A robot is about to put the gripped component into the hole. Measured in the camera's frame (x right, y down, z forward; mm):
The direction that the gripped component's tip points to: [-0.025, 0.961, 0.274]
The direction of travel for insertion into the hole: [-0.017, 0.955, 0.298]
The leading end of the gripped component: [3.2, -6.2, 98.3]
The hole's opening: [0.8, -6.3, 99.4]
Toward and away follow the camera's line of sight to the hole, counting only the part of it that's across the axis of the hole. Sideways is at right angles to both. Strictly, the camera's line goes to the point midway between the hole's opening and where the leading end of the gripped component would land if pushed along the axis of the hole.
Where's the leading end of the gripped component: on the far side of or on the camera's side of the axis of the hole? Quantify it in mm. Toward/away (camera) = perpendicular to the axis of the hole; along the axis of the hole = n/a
camera's side, 1.0 mm
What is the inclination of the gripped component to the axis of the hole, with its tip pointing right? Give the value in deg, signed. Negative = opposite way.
0
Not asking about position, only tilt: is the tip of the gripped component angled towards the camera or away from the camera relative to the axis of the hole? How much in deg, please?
towards, 1 degree
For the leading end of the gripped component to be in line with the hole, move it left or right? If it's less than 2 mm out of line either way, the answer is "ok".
left
